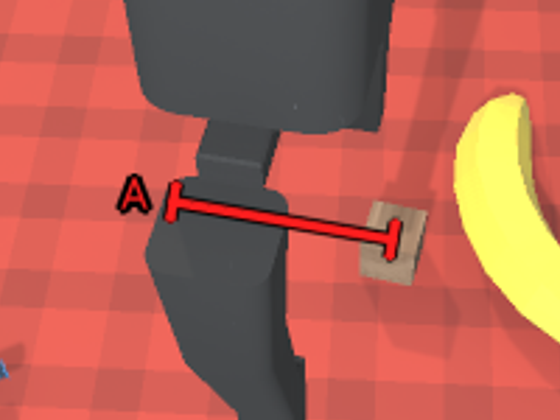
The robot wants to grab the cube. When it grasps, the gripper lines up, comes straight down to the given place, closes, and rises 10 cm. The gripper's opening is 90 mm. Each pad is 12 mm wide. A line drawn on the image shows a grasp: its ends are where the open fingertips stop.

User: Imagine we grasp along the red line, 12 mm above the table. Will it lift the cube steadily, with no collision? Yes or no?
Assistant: No
